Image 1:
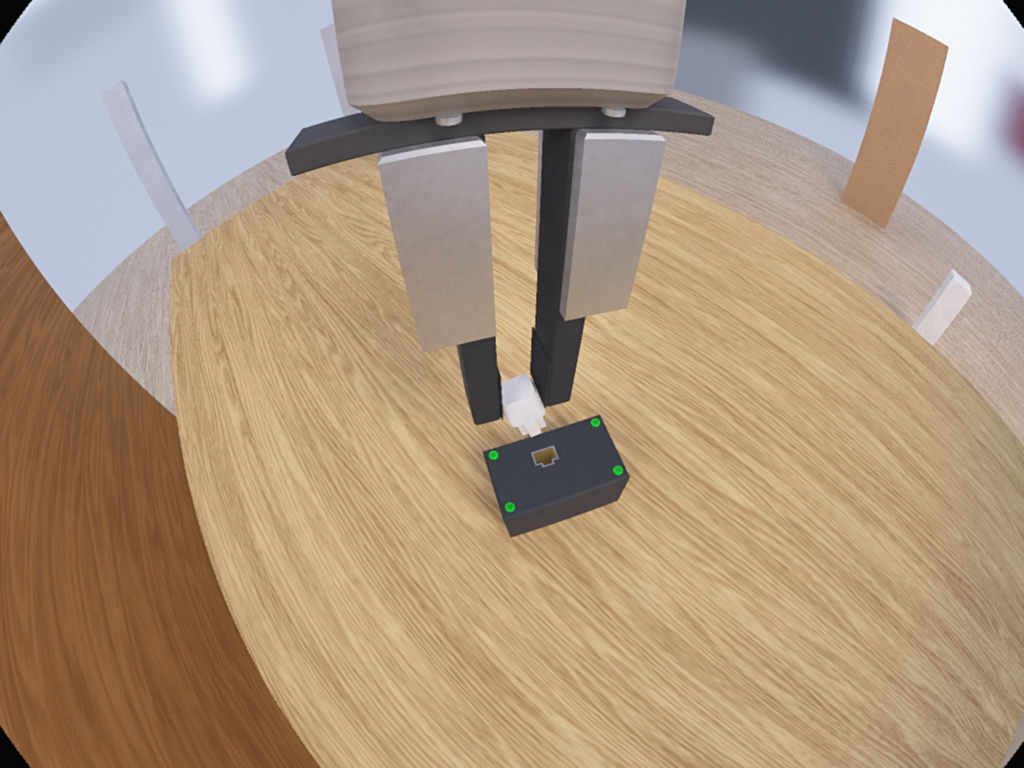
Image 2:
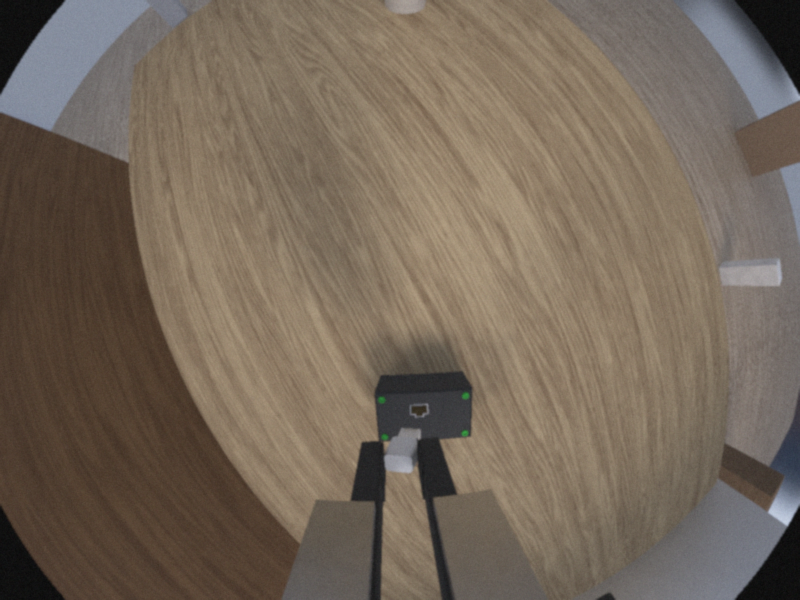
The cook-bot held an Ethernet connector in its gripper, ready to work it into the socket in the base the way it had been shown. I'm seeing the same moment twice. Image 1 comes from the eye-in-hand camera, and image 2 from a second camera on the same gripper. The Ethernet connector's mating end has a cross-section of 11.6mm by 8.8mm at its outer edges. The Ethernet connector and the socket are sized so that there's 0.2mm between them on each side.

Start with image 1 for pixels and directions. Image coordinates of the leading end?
[532, 425]

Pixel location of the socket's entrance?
[544, 455]

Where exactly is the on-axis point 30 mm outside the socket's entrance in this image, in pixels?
[544, 430]

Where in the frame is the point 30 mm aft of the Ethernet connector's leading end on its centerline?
[516, 394]

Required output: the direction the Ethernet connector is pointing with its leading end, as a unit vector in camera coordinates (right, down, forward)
[0.25, 0.51, 0.83]

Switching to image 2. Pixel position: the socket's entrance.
[419, 409]

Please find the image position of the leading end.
[411, 433]

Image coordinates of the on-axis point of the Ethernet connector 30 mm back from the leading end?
[399, 460]

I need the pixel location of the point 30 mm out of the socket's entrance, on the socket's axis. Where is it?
[419, 428]

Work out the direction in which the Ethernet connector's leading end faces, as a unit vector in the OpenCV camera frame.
[0.23, -0.05, 0.97]

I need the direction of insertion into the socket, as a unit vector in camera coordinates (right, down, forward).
[0.05, -0.04, 1.00]

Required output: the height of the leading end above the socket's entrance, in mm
36.8 mm

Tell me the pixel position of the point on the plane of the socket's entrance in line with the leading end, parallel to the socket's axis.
[411, 409]

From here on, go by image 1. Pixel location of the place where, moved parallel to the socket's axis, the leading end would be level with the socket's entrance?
[535, 457]

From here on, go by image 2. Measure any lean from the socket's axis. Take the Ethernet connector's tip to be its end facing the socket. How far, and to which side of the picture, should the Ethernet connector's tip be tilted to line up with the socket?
11° to the left

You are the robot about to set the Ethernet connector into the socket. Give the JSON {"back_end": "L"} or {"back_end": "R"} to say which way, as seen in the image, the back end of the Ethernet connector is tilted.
{"back_end": "L"}
